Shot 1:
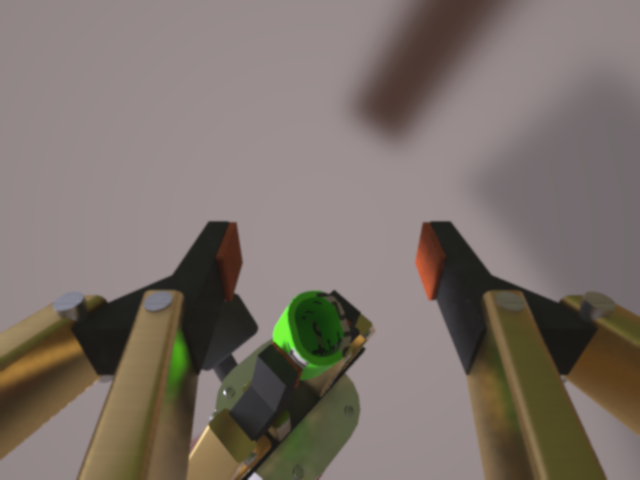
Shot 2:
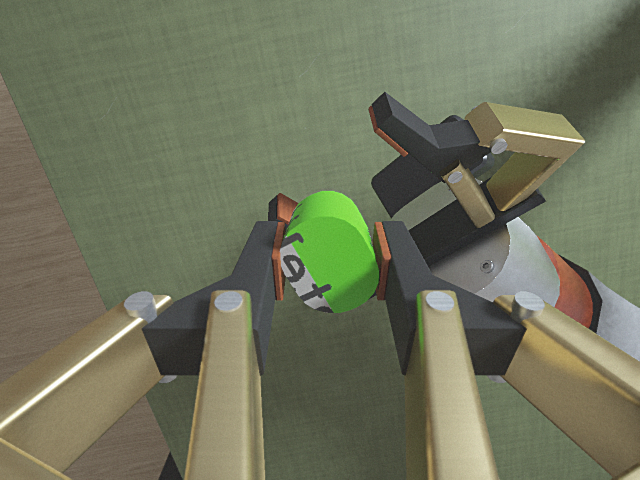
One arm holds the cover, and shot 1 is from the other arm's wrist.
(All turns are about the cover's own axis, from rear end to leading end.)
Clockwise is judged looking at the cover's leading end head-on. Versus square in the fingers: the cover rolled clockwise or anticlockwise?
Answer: clockwise

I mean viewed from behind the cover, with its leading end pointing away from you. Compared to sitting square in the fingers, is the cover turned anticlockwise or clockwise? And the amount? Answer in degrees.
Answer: anticlockwise, 29 degrees

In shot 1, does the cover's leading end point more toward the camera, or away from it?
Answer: toward
